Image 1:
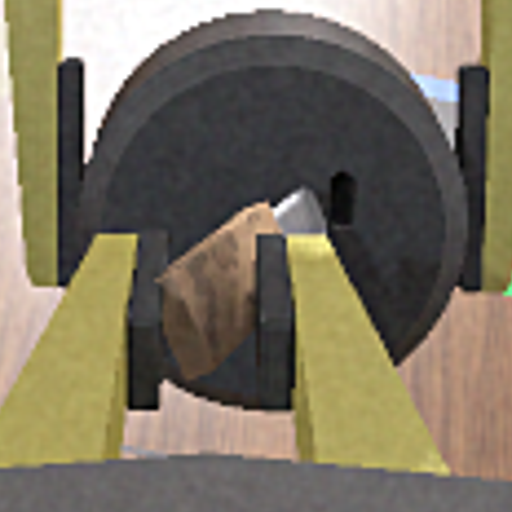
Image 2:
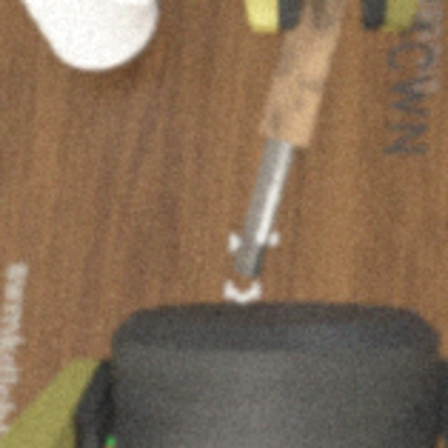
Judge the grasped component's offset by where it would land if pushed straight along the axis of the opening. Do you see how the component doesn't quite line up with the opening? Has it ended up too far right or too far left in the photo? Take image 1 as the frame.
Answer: It's ended up too far left.
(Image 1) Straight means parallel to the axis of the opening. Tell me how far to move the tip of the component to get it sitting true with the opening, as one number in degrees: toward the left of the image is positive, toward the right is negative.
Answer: 16°
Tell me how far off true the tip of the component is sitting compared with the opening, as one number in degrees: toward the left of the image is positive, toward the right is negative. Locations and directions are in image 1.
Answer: -16°
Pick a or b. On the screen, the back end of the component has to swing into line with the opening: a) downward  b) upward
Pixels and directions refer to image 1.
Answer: a
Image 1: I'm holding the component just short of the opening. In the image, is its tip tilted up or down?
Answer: Down
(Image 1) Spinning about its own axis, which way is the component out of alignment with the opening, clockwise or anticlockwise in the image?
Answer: It's out anticlockwise.
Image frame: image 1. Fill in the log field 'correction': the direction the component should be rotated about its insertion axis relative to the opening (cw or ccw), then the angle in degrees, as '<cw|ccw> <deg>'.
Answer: cw 26
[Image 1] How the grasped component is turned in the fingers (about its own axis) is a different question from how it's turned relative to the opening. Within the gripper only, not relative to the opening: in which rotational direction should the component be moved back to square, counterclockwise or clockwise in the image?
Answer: Clockwise
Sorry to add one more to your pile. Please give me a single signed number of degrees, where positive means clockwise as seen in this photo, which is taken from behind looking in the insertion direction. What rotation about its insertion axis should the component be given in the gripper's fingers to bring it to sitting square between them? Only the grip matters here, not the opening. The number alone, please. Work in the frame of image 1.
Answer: 26
